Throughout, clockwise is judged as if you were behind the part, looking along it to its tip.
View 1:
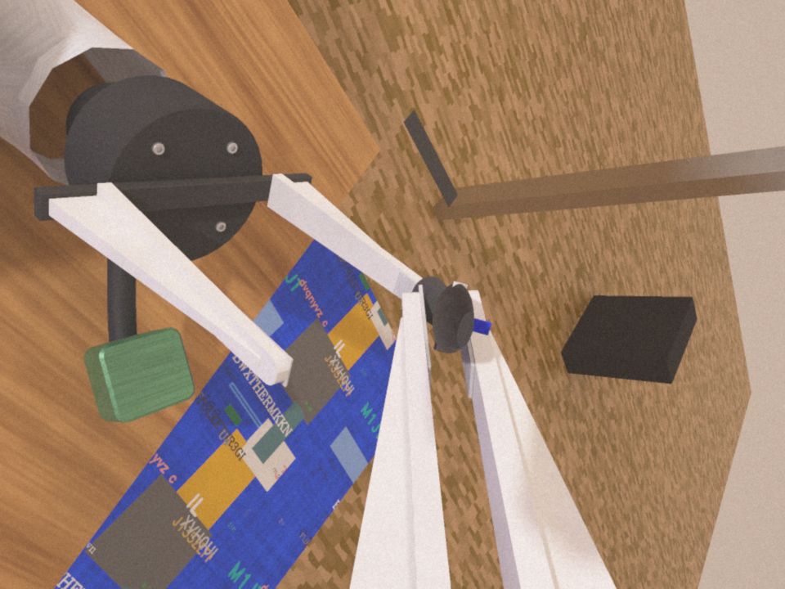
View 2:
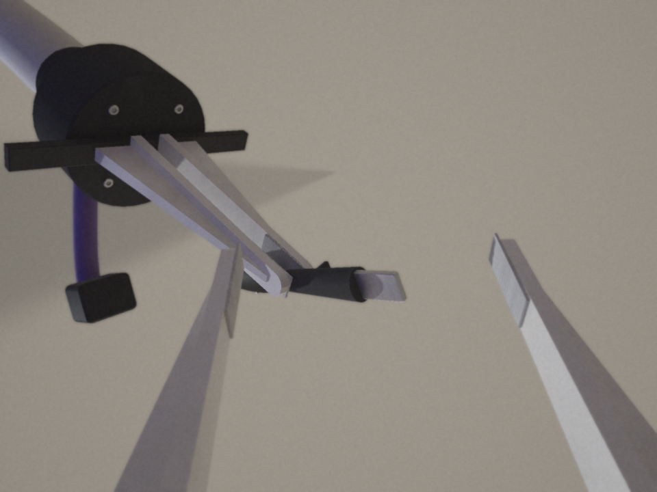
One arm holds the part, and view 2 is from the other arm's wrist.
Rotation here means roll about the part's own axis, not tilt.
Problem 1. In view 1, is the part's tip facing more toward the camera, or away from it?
away
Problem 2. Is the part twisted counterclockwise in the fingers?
no
